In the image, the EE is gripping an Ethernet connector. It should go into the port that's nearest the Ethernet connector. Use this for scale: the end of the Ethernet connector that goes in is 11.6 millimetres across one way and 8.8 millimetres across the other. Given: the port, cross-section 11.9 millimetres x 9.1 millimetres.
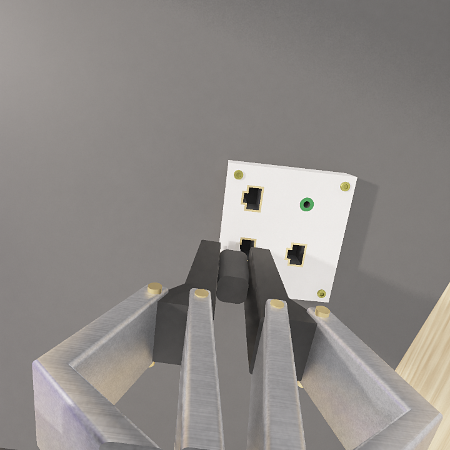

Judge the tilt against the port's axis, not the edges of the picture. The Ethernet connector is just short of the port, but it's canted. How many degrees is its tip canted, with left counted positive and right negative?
-1.9°
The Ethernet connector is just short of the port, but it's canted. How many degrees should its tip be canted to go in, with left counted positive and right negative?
+1.9°
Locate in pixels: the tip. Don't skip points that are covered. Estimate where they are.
x=232, y=250
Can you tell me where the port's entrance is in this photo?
x=246, y=249
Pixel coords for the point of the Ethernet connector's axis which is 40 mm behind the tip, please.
x=232, y=286
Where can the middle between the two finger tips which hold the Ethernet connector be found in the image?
x=232, y=266
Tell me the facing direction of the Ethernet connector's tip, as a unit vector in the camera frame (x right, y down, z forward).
[0.02, -0.32, 0.95]
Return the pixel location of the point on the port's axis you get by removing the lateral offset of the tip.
x=246, y=250
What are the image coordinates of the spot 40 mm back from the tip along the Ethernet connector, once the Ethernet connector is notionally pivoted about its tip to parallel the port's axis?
x=234, y=284
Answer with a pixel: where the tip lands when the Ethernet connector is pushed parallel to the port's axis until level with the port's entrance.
x=232, y=250
